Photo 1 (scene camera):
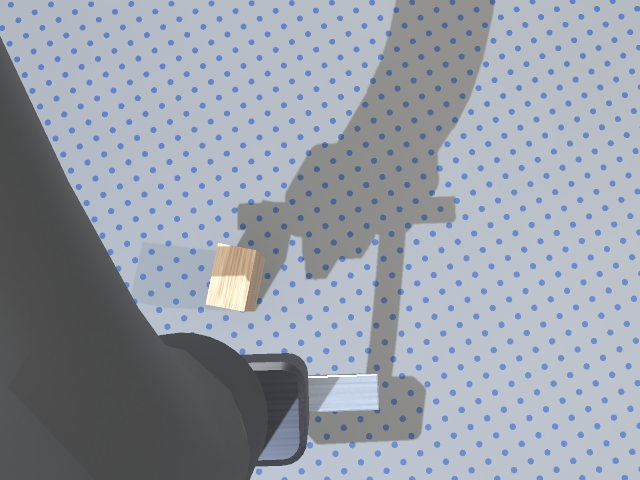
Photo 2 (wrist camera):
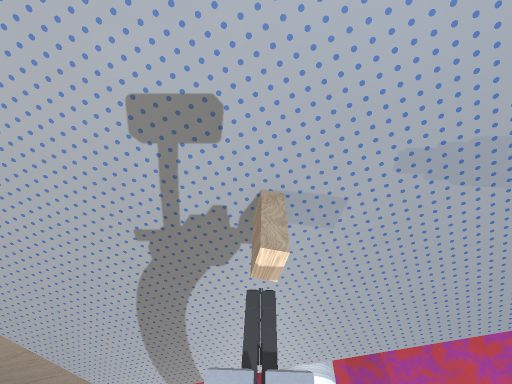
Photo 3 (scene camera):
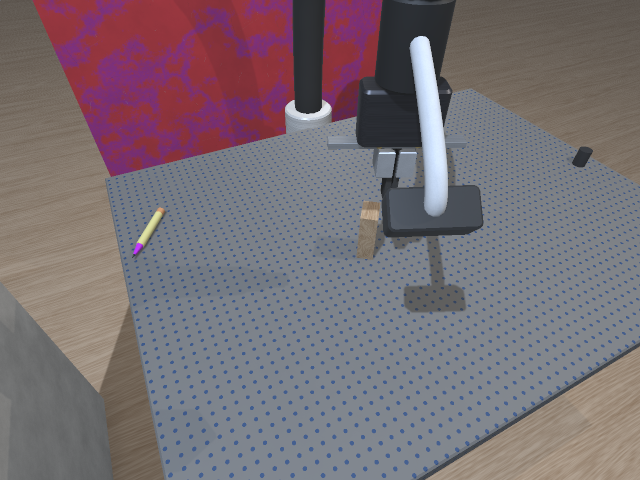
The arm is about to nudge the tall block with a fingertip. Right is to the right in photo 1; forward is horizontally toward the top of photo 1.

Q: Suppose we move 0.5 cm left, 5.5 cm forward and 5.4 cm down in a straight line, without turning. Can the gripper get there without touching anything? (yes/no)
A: yes
